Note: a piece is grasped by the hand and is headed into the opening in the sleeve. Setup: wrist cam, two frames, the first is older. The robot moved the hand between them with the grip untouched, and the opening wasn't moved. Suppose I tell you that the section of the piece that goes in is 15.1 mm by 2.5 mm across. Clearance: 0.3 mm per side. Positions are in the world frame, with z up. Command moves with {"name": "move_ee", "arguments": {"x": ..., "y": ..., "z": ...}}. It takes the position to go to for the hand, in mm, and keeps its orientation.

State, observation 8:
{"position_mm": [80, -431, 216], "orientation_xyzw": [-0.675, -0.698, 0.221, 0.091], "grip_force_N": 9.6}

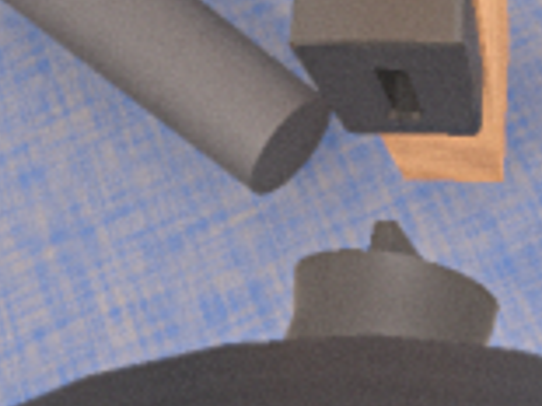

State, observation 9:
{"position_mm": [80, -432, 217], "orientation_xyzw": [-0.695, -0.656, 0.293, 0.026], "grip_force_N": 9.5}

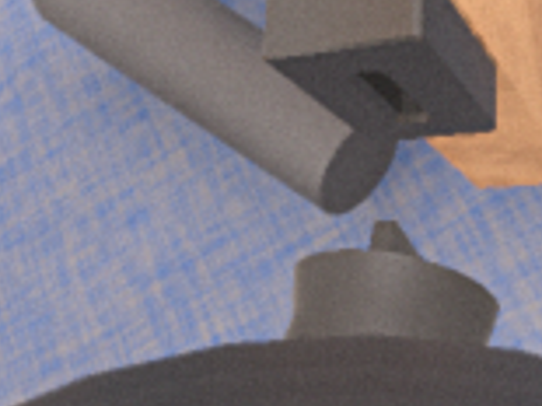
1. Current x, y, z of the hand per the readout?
[80, -432, 217]
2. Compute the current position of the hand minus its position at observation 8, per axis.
[0, -1, 1]
